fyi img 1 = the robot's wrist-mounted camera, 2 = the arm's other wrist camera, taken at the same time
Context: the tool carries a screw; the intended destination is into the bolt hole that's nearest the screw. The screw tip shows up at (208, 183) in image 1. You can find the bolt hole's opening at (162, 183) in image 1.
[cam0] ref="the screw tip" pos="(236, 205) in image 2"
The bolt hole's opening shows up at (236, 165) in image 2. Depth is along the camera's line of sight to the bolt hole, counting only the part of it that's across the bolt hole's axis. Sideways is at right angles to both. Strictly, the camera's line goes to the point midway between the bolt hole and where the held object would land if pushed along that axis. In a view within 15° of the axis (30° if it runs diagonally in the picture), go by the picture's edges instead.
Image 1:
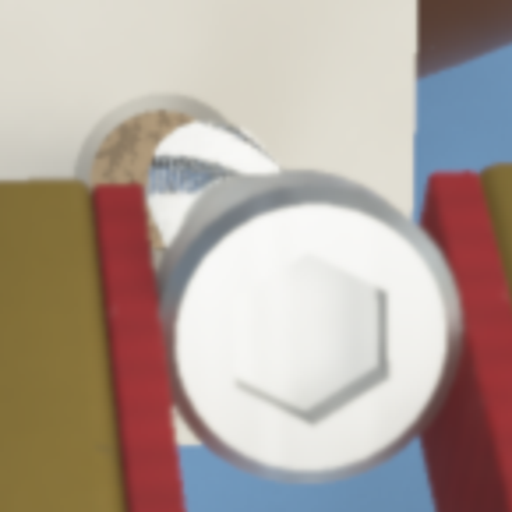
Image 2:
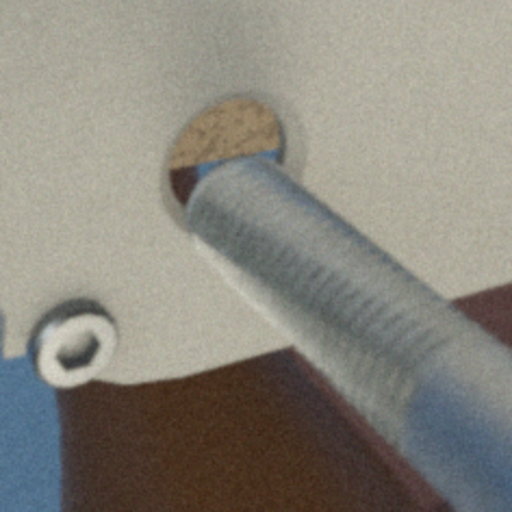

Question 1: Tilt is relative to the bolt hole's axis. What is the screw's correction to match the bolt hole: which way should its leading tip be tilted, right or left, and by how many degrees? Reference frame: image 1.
Left, 3 degrees

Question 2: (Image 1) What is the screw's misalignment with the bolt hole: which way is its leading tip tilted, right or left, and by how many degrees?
Right, 3 degrees

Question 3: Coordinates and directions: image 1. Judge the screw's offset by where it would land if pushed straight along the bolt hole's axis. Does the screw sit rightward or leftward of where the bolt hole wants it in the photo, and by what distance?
Rightward, 3 mm

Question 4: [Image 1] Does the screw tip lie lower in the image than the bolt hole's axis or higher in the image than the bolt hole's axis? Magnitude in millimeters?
0 mm

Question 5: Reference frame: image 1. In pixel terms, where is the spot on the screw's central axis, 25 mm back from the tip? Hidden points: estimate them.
(244, 237)

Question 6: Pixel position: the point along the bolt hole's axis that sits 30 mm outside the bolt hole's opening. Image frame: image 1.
(227, 252)

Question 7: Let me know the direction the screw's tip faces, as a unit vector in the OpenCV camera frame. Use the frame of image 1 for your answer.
[0.02, -0.22, 0.98]

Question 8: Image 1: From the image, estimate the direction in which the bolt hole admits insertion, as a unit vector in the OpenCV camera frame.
[-0.03, -0.22, 0.97]

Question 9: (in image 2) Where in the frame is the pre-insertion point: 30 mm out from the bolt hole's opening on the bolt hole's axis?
(472, 395)

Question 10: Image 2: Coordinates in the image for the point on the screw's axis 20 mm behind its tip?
(380, 334)

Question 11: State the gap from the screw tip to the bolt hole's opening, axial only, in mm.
0

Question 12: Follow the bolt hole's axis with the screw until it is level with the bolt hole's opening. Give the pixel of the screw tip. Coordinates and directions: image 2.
(234, 202)

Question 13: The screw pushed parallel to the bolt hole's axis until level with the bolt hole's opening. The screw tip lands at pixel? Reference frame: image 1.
(208, 182)

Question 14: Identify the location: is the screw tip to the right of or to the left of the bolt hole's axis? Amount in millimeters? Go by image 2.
2 mm left

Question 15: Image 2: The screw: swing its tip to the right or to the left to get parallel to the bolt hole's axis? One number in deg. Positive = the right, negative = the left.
+2
